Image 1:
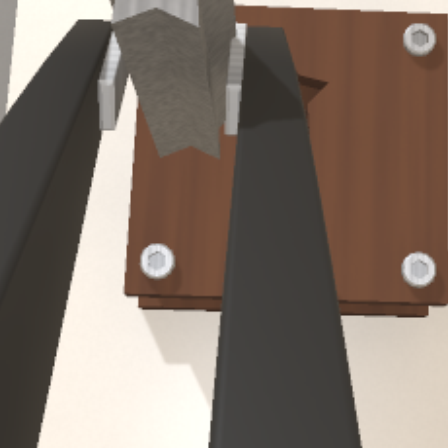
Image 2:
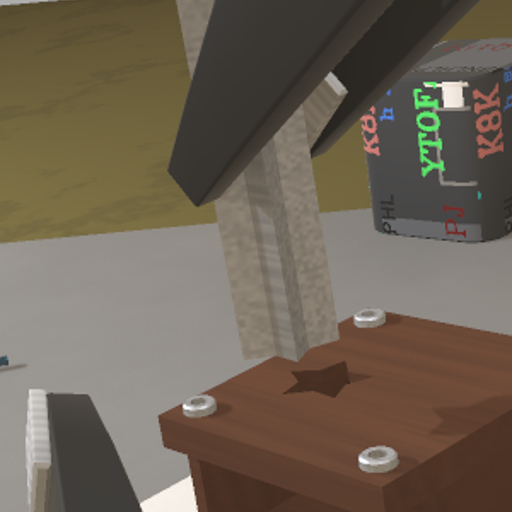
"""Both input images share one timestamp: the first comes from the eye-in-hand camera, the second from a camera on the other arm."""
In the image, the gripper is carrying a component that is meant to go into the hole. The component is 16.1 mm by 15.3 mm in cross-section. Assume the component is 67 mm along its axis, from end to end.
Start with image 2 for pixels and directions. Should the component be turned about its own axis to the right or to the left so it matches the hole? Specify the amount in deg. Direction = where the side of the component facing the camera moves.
0°
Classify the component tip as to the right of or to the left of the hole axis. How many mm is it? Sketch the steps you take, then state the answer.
Lower end at x=289, y=344, hole at x=325, y=379
Gap along the axis ≈ 14.3 mm
Pushed straight in, it lands at x=300, y=421
Its miss has a component of 30.3 px to the left
Scale that way ≈ 5.79 px/mm
Offset = 30.3 / 5.79 = 5.2 mm
Final answer: 5.2 mm left
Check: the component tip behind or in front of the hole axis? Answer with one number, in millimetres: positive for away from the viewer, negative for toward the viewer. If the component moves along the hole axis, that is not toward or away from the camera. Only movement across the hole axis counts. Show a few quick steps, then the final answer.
Image 2: lower end at x=289, y=344, hole at x=325, y=379
Image 1: lower end at x=192, y=118, hole at x=282, y=95
Let g be the gap along the axis, d the offset away from image 2's camera, and s the offset to the right in image 2
s ≈ -5.2 mm
In image 2 it looks 6.7 mm out along the axis: 0.92 g + 0.39 d = 6.7
In image 1 it looks -14.6 mm across the axis (right is positive): 0.64 d + 0.77 s = -14.6
Solving: g = 14.3 mm, d = -16.6 mm
Final answer: -16.6
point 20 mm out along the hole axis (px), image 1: x=285, y=64
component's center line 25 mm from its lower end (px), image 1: x=182, y=75
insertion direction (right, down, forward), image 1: [-0.05, 0.29, 0.96]
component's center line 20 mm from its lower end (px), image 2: x=269, y=231
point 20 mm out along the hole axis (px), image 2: x=310, y=276
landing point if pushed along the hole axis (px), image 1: x=196, y=137
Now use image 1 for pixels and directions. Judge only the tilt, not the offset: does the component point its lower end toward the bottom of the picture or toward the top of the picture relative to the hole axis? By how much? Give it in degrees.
1° down
